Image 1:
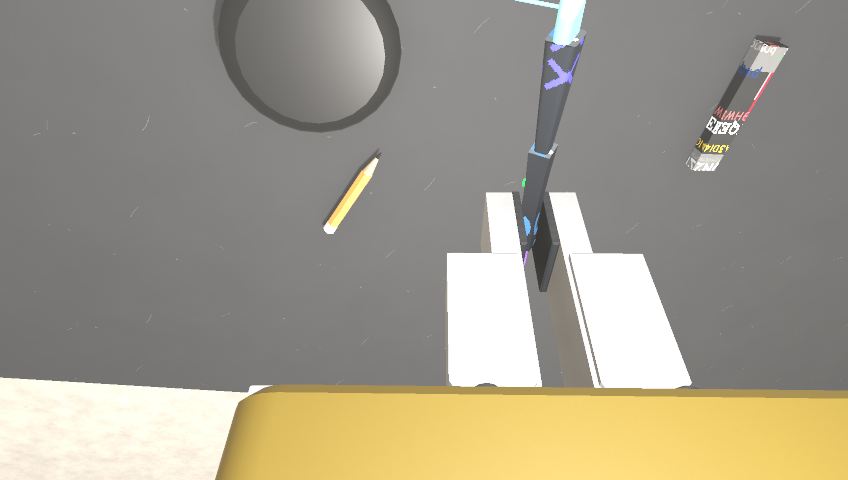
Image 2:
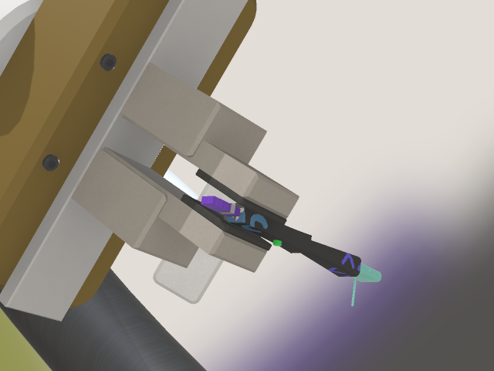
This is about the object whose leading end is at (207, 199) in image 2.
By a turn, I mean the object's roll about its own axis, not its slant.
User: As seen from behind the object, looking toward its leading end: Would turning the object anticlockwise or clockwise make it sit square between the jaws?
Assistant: Anticlockwise
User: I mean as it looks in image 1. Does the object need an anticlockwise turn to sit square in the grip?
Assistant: Yes
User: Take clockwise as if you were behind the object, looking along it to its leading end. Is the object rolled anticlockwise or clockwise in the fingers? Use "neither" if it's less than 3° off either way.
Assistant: Clockwise
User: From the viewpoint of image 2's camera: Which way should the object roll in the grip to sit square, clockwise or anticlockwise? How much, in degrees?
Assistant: Clockwise, 28°
